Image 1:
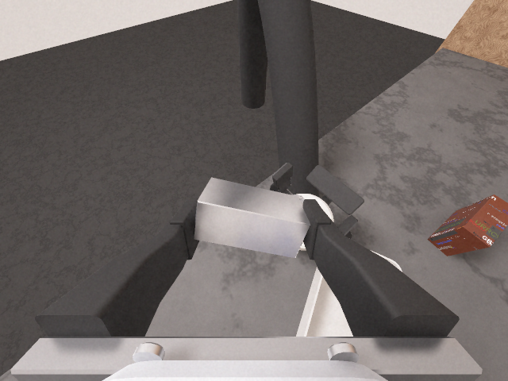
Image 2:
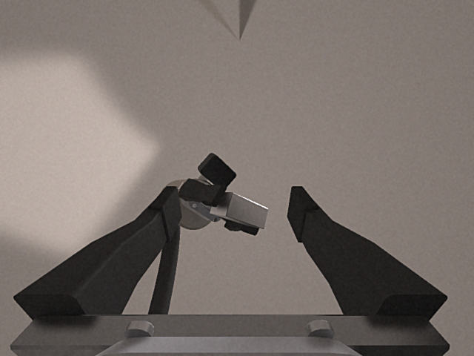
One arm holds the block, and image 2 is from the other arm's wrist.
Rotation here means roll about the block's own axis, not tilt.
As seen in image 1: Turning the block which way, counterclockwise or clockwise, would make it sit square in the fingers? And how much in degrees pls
counterclockwise, 13 degrees
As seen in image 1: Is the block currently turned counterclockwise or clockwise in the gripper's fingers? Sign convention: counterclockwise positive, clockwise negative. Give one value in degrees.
-13
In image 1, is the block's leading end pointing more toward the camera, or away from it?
away
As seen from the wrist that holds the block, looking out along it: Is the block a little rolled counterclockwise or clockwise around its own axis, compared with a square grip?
clockwise
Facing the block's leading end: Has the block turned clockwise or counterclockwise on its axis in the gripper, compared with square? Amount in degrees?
counterclockwise, 13 degrees
